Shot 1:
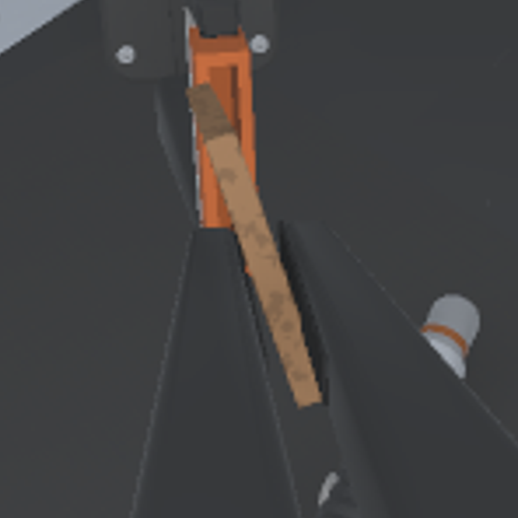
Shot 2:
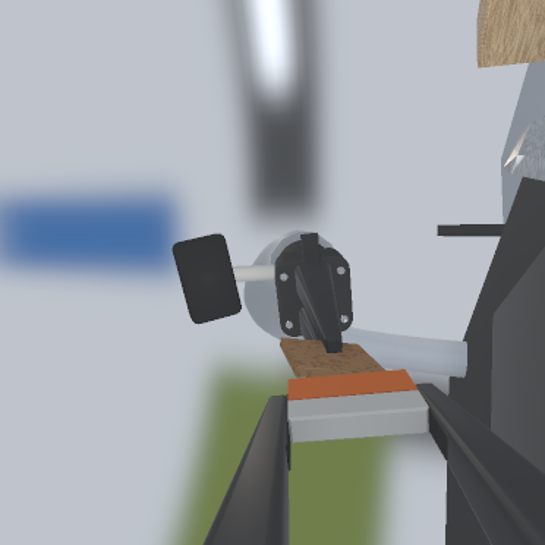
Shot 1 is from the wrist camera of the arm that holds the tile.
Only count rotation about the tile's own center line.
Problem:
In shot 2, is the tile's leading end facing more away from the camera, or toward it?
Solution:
toward
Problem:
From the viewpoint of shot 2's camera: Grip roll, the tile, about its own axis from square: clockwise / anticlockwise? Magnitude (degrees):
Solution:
clockwise, 15°
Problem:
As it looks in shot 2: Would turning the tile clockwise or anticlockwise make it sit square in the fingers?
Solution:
anticlockwise
